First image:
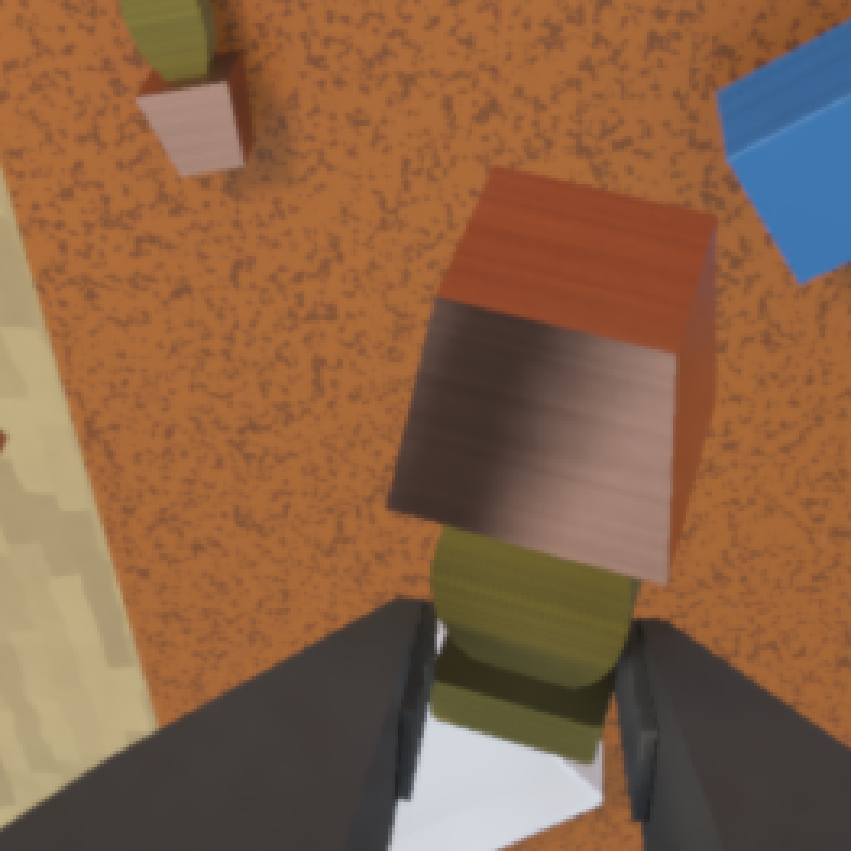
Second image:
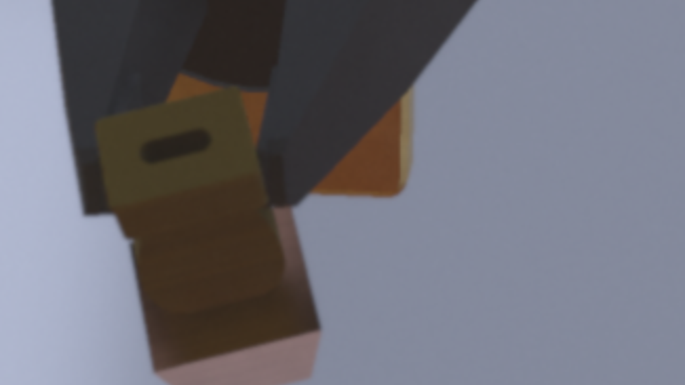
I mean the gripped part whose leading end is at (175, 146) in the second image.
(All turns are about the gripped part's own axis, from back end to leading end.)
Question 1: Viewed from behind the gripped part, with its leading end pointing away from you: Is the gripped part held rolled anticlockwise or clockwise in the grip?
Clockwise
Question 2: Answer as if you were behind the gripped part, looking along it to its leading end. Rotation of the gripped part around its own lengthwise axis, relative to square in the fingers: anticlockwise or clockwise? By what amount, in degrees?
13° clockwise
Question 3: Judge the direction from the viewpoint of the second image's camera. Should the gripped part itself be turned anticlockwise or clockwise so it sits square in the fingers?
Clockwise
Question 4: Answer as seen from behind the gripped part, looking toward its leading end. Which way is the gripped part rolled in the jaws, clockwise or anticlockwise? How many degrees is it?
13° clockwise
